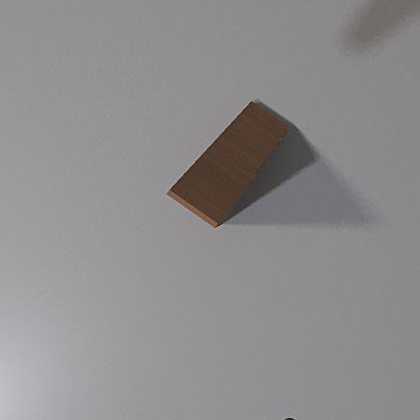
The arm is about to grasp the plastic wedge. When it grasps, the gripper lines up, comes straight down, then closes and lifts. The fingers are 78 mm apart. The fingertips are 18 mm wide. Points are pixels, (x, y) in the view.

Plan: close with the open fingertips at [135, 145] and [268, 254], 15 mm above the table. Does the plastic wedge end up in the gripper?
Yes.
